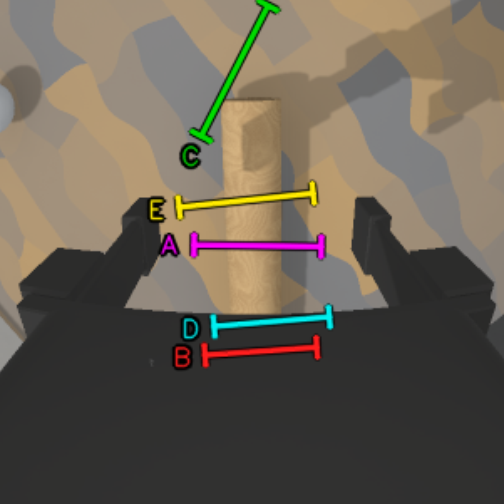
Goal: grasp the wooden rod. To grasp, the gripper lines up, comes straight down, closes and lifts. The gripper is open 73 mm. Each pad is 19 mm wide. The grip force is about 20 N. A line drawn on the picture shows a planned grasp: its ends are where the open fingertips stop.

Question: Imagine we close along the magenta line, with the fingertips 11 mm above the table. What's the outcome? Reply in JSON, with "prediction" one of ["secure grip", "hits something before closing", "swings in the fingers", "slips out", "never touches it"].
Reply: {"prediction": "secure grip"}
